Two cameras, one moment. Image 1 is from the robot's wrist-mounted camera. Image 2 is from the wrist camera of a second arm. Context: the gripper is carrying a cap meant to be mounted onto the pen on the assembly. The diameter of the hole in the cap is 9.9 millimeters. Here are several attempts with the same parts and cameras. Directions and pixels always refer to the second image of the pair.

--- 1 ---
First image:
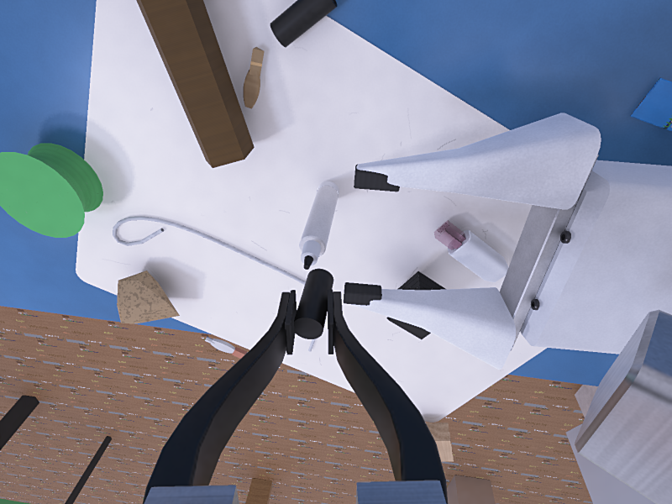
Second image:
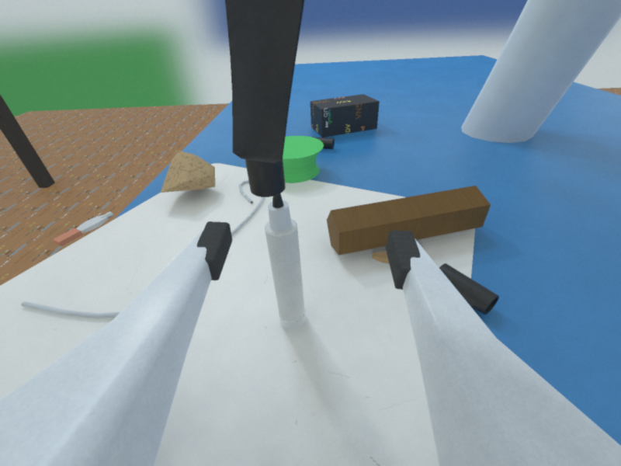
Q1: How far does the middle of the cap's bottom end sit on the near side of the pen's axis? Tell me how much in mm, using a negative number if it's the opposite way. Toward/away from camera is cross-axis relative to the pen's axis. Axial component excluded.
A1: 6.8

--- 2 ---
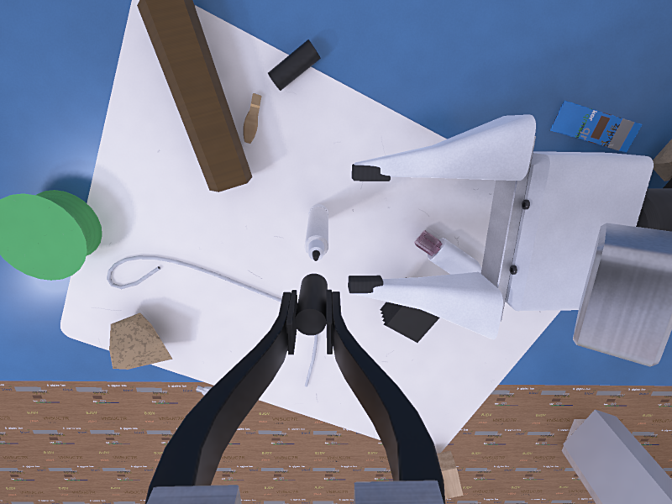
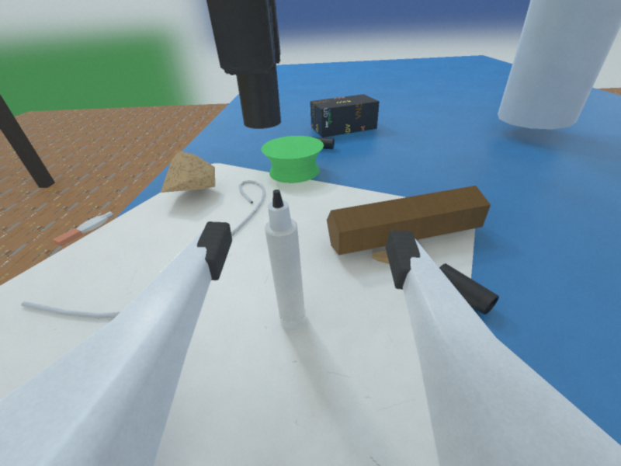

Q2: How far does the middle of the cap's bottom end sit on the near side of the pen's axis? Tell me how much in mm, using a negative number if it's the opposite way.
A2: -0.3

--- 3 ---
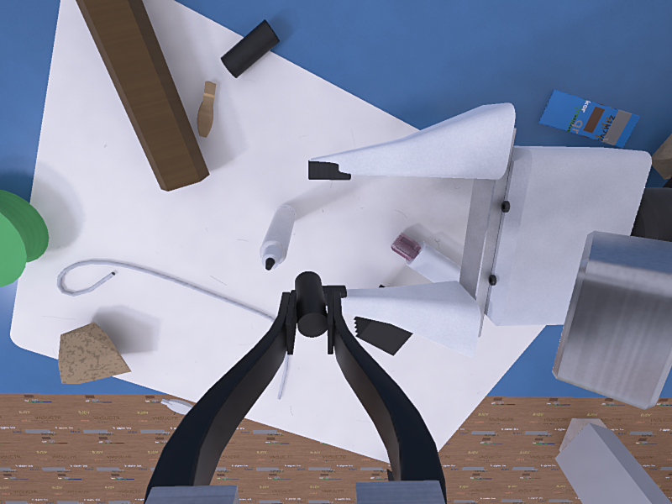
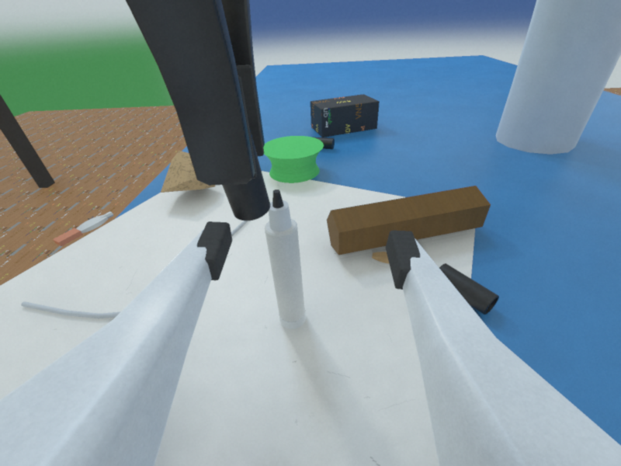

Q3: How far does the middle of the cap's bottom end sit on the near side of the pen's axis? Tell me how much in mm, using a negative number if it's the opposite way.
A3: 16.3

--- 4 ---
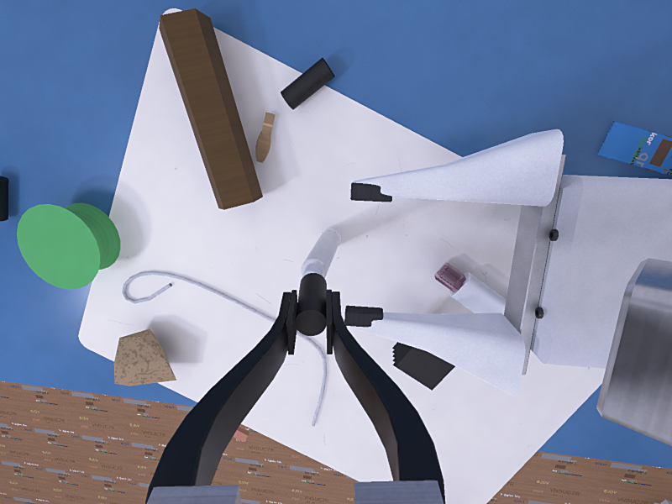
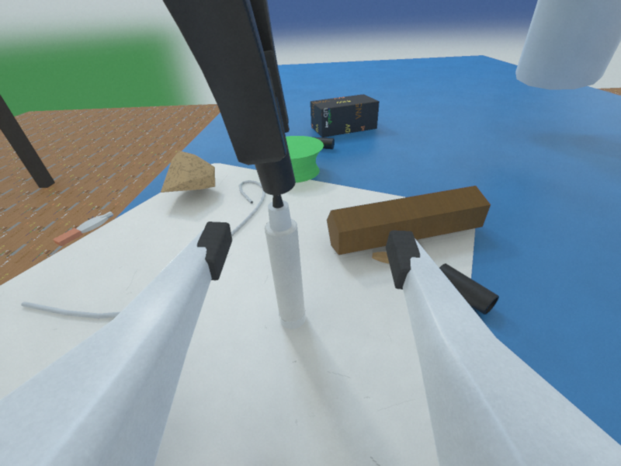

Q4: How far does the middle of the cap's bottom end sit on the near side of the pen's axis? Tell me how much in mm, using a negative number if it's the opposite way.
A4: 4.0

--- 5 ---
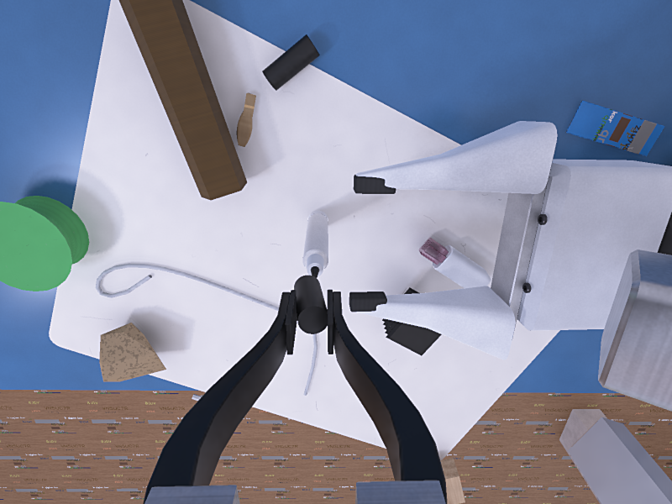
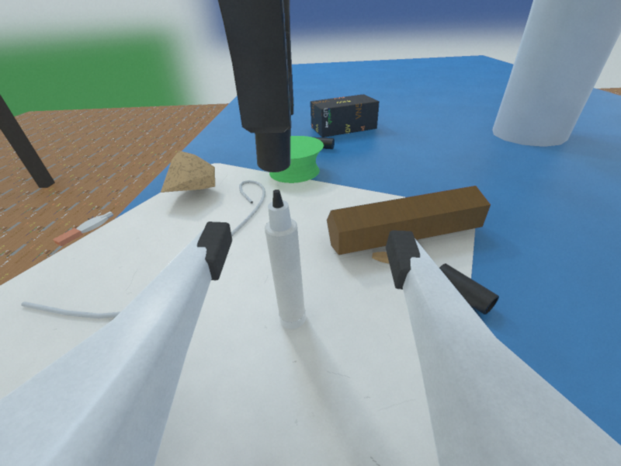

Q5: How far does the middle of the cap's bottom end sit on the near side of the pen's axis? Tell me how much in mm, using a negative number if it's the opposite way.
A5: -3.1

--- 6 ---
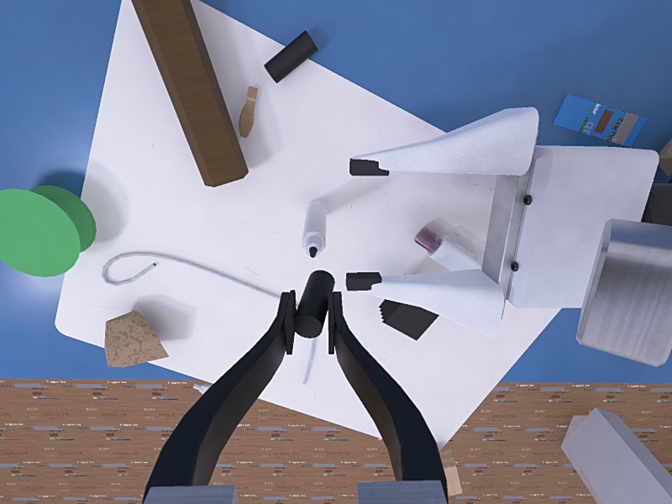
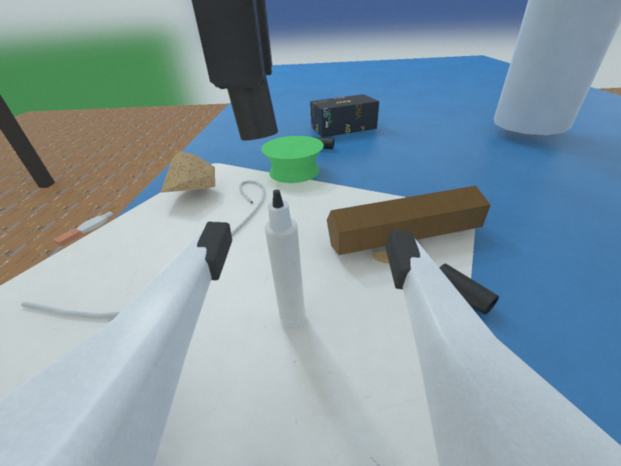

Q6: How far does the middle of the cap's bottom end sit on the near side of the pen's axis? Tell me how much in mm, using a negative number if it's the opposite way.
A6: 4.4
